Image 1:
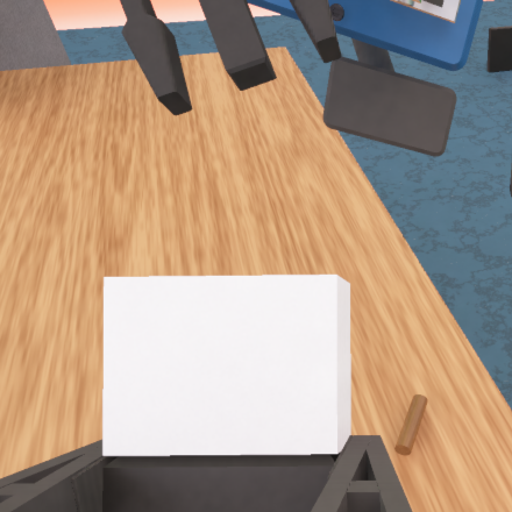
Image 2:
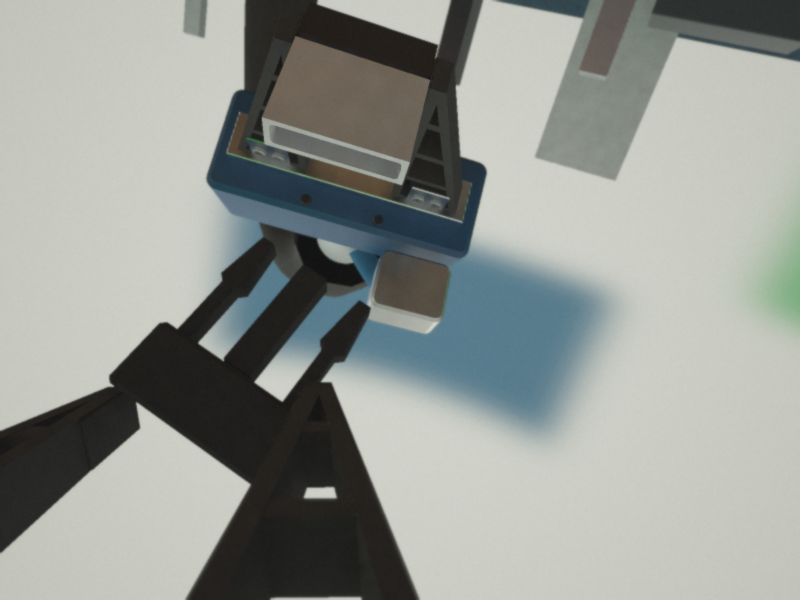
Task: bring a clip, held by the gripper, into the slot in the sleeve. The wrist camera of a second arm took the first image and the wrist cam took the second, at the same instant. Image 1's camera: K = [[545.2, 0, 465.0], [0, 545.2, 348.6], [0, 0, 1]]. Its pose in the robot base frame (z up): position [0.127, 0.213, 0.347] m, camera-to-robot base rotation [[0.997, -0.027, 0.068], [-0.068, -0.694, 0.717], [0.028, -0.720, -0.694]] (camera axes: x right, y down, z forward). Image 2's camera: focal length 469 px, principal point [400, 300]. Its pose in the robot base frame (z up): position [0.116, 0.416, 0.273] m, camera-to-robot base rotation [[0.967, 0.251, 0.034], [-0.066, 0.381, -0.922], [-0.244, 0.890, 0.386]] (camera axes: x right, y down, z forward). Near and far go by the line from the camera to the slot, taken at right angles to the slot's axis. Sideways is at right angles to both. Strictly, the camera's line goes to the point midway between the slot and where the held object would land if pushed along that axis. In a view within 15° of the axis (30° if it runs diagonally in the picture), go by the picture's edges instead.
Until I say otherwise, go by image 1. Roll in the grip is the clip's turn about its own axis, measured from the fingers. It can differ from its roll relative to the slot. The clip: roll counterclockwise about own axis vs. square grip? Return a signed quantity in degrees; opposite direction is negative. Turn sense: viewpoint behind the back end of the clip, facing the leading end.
-12
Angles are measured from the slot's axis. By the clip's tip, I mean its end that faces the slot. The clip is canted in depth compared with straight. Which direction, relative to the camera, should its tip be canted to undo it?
Away from the camera
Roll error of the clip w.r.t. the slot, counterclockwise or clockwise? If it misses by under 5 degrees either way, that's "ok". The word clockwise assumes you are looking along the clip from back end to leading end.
ok
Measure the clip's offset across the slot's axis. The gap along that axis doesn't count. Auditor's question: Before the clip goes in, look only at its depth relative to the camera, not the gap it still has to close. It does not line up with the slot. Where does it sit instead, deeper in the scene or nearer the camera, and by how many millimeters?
Nearer the camera, 3.7 mm
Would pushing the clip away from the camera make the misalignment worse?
No
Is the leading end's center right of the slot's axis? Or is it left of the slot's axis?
Right
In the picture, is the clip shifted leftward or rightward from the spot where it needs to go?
It's shifted rightward.
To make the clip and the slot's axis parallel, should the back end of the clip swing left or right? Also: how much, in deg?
Right, 19 degrees
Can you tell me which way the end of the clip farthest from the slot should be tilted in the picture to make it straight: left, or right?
Right
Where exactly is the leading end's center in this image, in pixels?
[253, 76]
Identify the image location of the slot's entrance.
[233, 280]
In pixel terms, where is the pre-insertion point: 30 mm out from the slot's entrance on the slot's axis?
[233, 106]
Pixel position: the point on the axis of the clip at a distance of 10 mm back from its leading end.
[232, 22]
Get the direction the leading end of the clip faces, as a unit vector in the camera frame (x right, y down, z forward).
[0.37, 0.93, -0.02]
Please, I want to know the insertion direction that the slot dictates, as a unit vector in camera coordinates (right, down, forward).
[0.01, 1.00, -0.02]
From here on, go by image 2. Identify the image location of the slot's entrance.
[335, 153]
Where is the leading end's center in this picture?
[316, 277]
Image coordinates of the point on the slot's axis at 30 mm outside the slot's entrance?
[303, 253]
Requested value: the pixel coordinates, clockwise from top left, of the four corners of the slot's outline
[268, 123], [402, 164], [397, 180], [270, 142]
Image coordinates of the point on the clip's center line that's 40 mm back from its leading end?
[197, 421]
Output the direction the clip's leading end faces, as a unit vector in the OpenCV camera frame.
[0.53, -0.75, 0.40]
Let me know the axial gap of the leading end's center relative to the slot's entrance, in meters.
0.0340 m
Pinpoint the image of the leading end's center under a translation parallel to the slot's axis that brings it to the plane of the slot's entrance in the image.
[351, 163]
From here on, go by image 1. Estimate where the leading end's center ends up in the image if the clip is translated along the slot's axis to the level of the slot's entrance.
[253, 278]
